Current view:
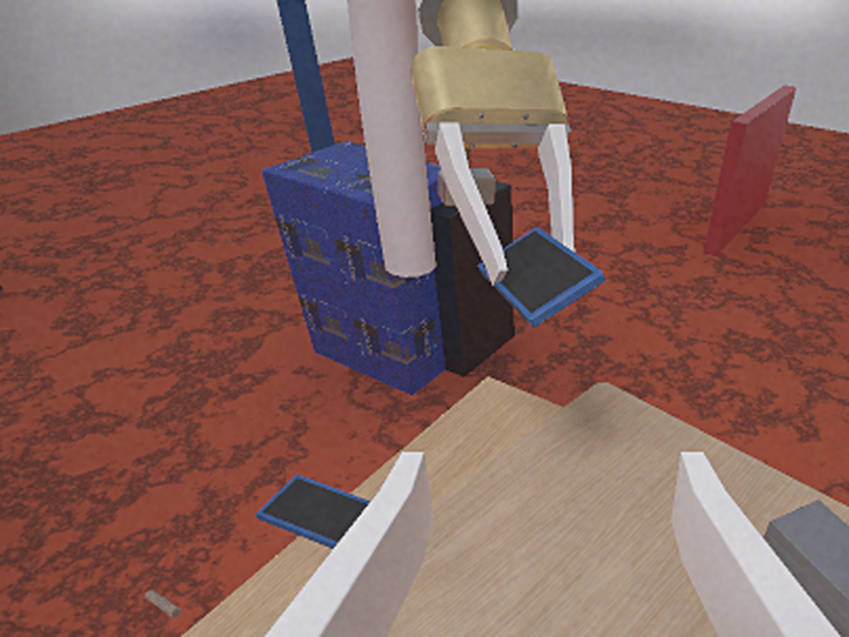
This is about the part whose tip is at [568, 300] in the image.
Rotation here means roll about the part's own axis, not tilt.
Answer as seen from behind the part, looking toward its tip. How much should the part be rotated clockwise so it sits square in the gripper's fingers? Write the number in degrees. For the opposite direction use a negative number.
-28.5
